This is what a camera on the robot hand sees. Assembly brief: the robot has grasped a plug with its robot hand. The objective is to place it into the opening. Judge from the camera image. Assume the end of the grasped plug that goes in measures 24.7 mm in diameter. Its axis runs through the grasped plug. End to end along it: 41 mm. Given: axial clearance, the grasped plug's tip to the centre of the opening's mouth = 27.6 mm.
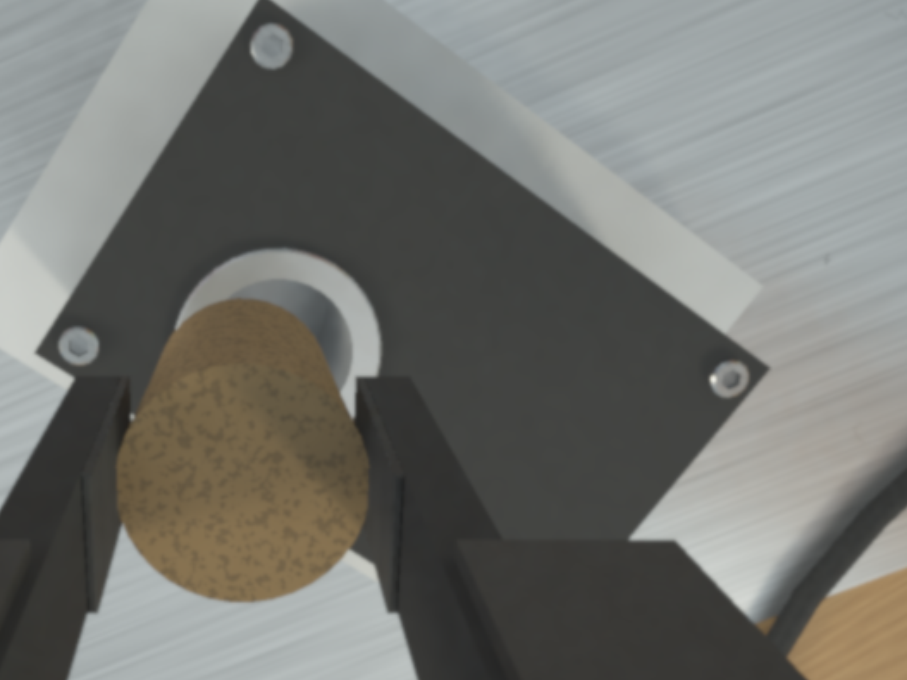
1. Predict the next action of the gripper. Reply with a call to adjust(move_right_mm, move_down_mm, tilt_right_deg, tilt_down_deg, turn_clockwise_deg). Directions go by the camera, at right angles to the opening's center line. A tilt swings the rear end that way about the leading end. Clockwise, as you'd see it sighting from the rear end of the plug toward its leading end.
adjust(6.8, 2.7, 2, -1, 0)
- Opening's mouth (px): [277, 354]
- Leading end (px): [242, 381]
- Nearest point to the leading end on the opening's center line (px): [291, 400]
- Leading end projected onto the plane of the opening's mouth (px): [236, 338]
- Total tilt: 2°
